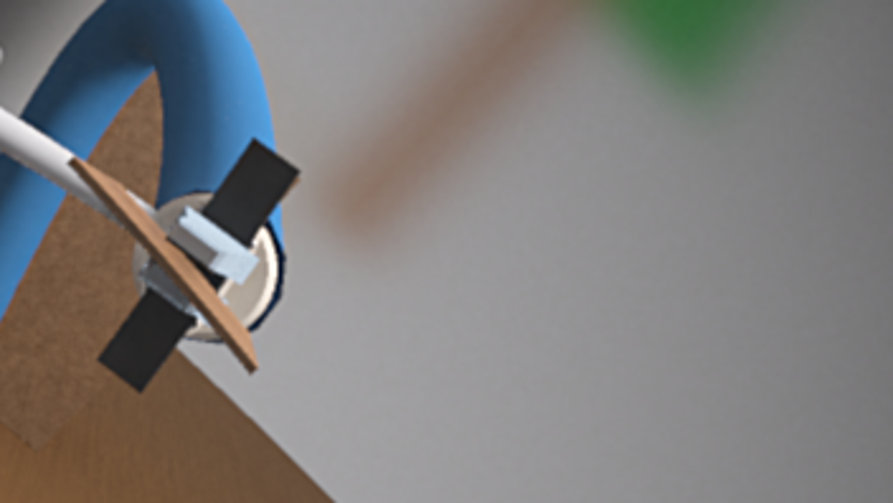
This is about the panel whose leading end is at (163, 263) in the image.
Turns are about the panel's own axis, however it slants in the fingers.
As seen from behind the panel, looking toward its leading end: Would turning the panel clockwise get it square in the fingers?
Yes
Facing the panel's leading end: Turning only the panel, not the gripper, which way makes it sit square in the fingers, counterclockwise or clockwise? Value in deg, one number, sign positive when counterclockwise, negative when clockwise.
13
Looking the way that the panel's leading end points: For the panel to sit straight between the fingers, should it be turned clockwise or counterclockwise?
Clockwise
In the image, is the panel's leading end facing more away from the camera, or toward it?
Toward
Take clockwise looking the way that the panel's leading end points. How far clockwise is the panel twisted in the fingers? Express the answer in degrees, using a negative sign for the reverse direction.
-13
